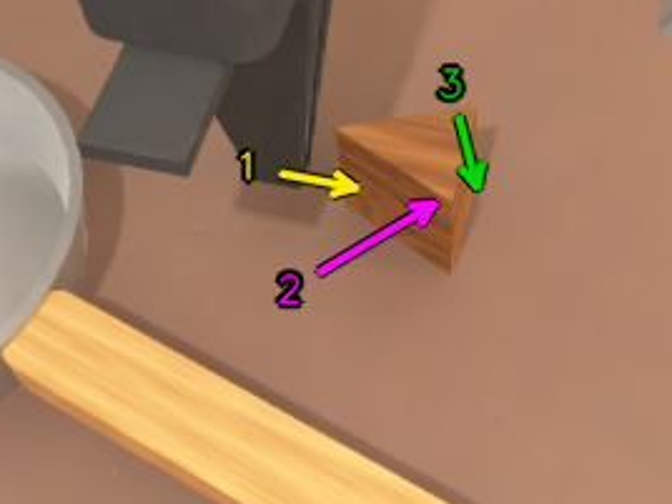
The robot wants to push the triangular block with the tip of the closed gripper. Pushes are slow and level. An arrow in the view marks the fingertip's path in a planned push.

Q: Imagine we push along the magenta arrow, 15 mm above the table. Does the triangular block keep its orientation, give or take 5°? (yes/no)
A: no
